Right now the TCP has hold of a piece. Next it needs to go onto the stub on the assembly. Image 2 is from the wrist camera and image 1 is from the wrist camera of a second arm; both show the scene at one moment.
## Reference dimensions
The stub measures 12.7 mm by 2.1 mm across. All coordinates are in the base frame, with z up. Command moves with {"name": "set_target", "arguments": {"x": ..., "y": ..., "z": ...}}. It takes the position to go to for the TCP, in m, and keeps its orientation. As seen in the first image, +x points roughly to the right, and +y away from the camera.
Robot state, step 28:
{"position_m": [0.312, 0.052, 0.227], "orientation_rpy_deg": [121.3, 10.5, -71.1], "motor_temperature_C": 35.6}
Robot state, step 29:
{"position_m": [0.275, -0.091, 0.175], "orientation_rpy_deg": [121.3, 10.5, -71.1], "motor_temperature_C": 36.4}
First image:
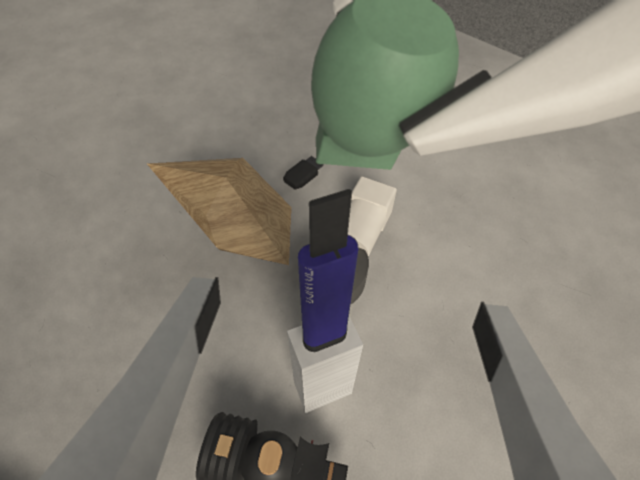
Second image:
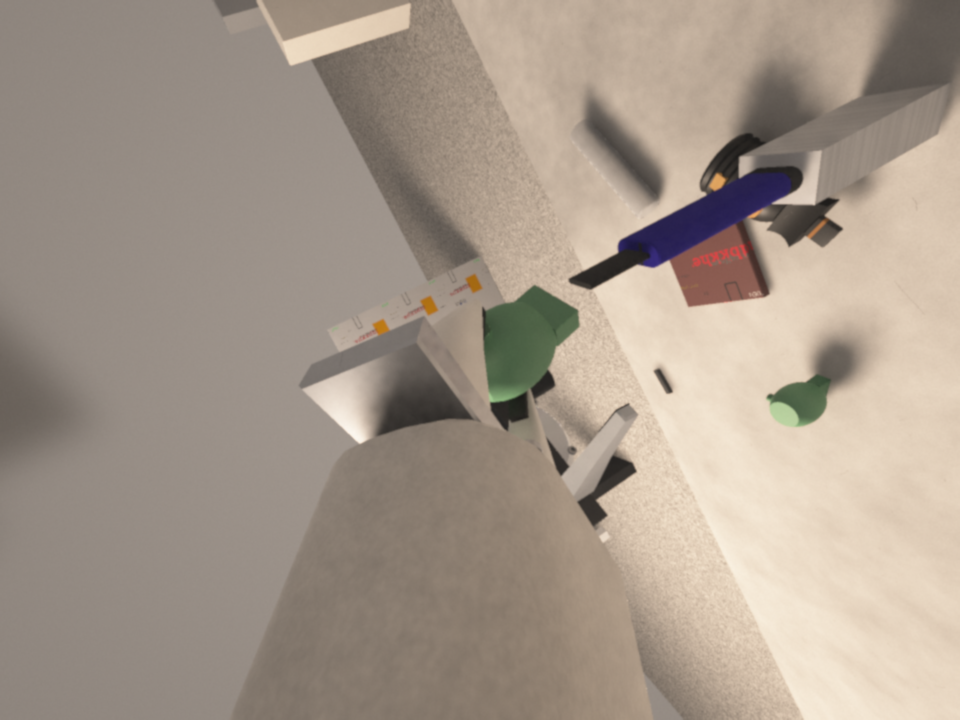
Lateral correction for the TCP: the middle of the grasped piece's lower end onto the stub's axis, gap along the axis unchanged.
{"name": "set_target", "arguments": {"x": 0.270, "y": -0.093, "z": 0.175}}
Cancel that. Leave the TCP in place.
{"name": "set_target", "arguments": {"x": 0.275, "y": -0.091, "z": 0.175}}
